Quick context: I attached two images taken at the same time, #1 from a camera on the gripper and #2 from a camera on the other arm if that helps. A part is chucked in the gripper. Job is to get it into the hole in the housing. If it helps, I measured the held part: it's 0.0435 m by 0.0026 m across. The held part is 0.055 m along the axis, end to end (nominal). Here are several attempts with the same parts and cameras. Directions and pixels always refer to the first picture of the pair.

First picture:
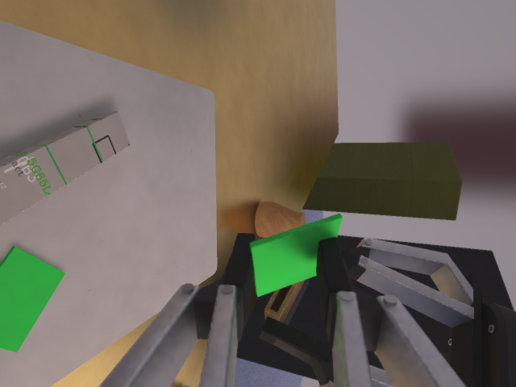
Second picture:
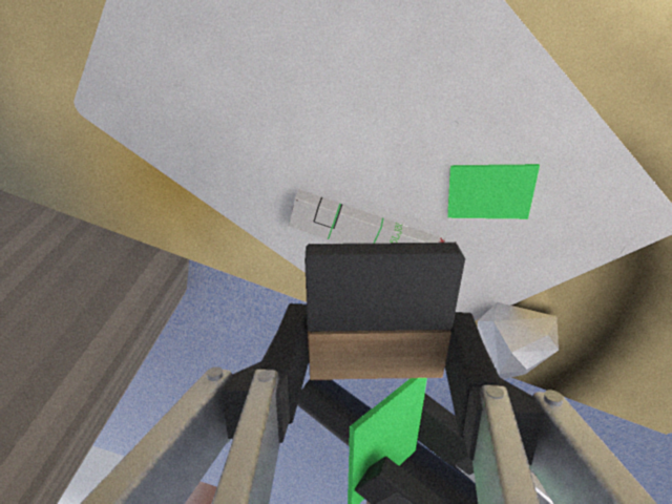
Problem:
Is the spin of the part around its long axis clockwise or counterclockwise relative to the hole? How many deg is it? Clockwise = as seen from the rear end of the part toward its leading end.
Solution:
40 degrees clockwise

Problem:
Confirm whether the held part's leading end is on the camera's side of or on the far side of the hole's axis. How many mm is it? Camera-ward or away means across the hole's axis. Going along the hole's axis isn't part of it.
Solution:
8 mm to the camera's side

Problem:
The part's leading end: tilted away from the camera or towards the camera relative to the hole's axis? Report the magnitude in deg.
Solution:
0 degrees

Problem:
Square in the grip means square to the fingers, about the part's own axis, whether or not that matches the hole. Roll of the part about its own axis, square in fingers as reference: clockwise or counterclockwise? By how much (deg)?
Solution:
24 degrees counterclockwise
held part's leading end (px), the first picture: [292, 282]
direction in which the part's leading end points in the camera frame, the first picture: [0.05, 0.63, 0.77]

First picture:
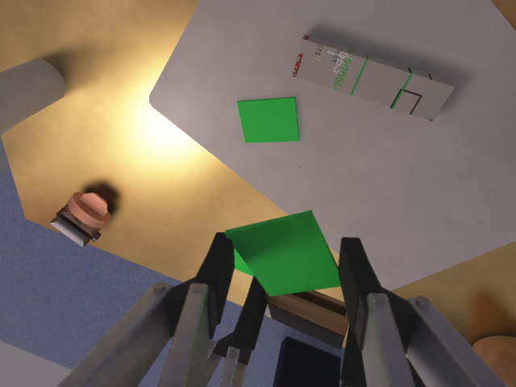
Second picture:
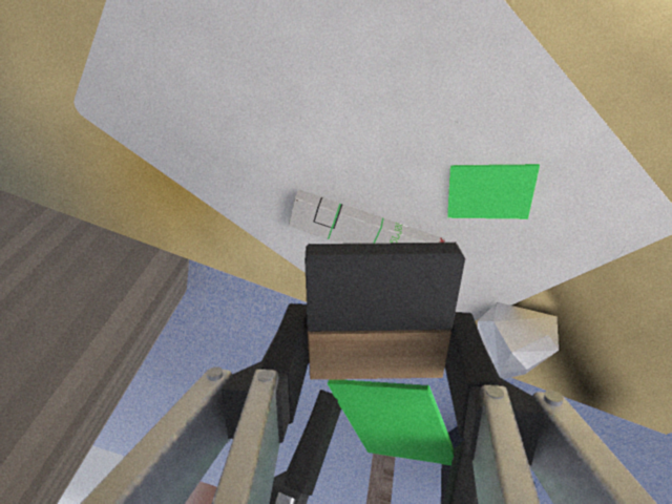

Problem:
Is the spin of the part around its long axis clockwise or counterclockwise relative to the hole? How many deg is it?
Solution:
22 degrees counterclockwise

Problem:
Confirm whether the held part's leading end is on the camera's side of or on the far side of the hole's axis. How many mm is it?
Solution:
0 mm

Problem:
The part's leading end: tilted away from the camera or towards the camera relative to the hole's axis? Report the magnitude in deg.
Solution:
10 degrees towards

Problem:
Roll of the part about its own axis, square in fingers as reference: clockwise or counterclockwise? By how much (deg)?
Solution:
2 degrees clockwise
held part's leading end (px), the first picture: [305, 289]
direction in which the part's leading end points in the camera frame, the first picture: [0.42, 0.72, 0.55]
